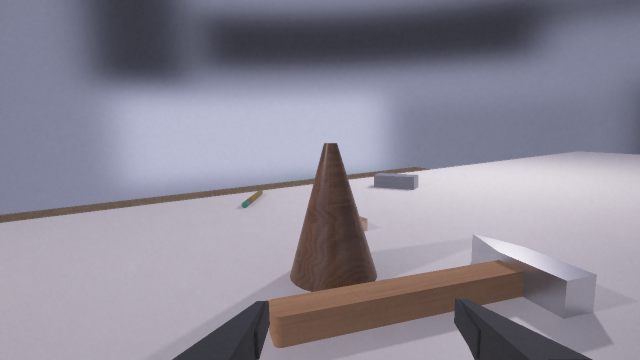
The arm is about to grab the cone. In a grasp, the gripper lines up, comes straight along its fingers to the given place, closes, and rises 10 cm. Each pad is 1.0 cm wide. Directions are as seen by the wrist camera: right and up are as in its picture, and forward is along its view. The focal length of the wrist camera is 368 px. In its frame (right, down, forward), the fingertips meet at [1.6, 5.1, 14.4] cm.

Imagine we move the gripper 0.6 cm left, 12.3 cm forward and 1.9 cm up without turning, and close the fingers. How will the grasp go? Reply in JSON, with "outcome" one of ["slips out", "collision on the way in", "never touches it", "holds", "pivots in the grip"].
{"outcome": "never touches it"}

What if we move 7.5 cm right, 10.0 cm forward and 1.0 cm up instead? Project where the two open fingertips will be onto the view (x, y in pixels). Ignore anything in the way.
[402, 243] and [512, 241]

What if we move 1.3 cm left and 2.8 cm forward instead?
[250, 290] and [405, 289]
